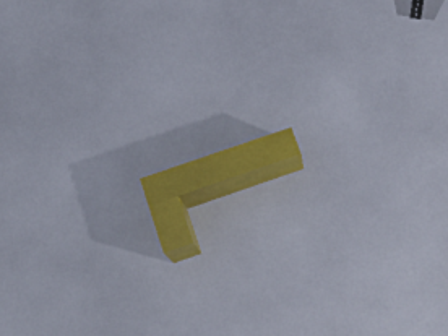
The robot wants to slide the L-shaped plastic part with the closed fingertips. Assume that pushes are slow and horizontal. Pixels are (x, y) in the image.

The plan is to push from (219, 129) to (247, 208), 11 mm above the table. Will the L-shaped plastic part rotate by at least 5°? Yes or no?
Yes
